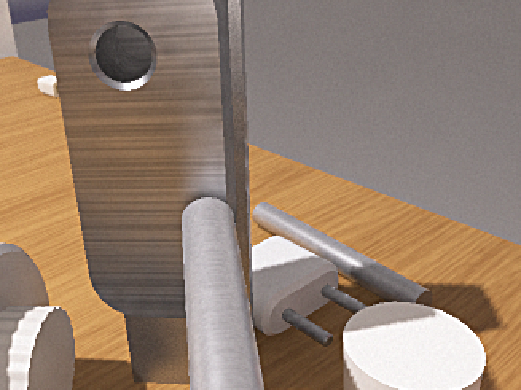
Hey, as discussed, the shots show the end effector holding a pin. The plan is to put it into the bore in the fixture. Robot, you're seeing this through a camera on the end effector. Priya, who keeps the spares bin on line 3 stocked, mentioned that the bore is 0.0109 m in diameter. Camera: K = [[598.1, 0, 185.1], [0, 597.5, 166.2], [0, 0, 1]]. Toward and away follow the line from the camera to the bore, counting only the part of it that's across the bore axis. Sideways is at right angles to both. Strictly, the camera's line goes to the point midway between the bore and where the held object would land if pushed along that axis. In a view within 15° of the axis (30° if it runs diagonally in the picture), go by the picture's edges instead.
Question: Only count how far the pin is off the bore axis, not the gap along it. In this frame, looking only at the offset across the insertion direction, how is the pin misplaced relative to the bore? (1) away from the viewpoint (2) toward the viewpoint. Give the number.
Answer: 1

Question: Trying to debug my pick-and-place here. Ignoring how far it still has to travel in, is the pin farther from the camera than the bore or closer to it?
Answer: Farther

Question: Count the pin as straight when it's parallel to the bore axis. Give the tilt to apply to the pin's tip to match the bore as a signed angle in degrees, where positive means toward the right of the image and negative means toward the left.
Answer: +10°

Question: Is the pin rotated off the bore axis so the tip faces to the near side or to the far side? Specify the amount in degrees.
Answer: Near side, 2 degrees

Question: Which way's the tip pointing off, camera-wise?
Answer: Toward the camera.
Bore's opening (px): [122, 56]
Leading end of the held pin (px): [207, 219]
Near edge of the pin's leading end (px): [217, 198]
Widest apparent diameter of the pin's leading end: 52 px
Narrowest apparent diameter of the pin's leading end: 42 px
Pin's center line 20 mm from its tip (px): [215, 286]
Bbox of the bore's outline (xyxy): [93, 26, 151, 84]
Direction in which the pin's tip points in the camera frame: [-0.03, -0.51, 0.86]
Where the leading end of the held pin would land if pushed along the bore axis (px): [207, 216]
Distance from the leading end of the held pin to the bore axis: 37 mm
